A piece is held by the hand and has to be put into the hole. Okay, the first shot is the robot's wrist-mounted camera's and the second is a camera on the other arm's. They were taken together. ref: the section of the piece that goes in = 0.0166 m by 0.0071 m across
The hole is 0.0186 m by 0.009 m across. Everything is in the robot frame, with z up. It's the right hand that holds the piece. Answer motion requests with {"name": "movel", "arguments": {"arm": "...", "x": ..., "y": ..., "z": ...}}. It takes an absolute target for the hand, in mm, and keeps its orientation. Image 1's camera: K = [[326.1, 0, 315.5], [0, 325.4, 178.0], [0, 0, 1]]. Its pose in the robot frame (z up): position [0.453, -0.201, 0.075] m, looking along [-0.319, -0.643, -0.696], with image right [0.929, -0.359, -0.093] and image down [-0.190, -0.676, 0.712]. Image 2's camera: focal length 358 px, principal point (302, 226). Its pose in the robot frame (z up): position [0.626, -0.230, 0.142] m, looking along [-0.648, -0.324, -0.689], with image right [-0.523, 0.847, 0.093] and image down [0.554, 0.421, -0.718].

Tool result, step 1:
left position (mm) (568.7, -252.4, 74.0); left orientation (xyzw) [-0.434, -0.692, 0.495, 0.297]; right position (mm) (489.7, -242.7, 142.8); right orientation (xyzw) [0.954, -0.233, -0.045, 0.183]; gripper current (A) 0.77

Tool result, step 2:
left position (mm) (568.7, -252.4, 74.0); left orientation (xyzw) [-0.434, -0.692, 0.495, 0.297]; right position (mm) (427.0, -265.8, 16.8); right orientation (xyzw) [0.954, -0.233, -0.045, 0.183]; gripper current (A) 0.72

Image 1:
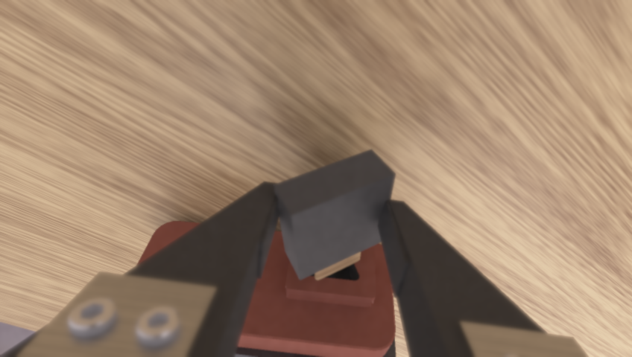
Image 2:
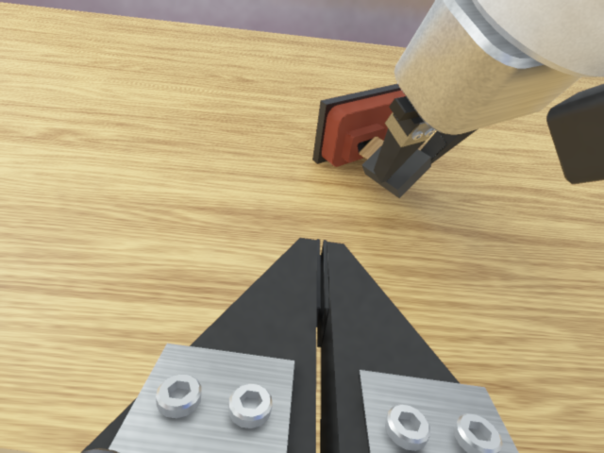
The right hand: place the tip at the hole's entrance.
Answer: {"name": "movel", "arguments": {"arm": "right", "x": 425.9, "y": -267.3, "z": 17.1}}
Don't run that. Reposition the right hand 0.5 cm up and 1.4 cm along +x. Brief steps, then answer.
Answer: Now at (427.0, -265.8, 16.8)
Move by (14.0, 0.0, 5.0)
x: 427.0 + 14.0 = 441.0
y: -265.8 + 0.0 = -265.8
z: 16.8 + 5.0 = 21.8
=> {"name": "movel", "arguments": {"arm": "right", "x": 441.0, "y": -265.8, "z": 21.8}}
